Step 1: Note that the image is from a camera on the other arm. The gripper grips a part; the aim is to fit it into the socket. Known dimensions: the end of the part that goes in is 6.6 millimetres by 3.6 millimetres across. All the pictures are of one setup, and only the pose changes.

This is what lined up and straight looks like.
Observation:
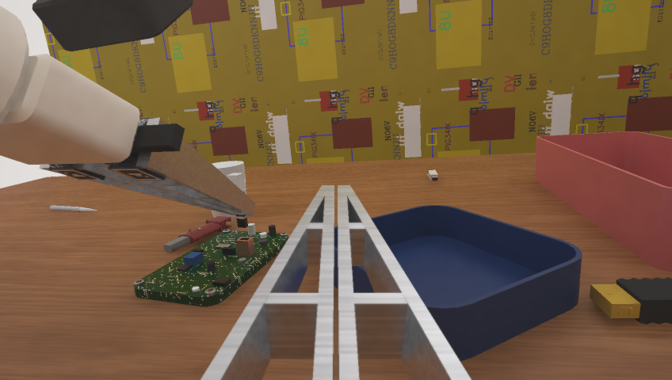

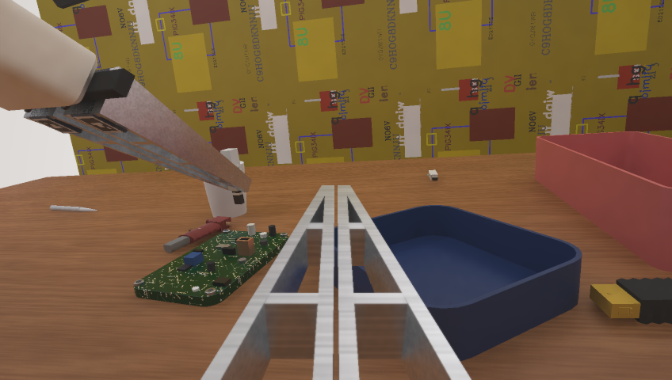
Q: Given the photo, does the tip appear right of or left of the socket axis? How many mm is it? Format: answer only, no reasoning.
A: Right, 0.1 mm
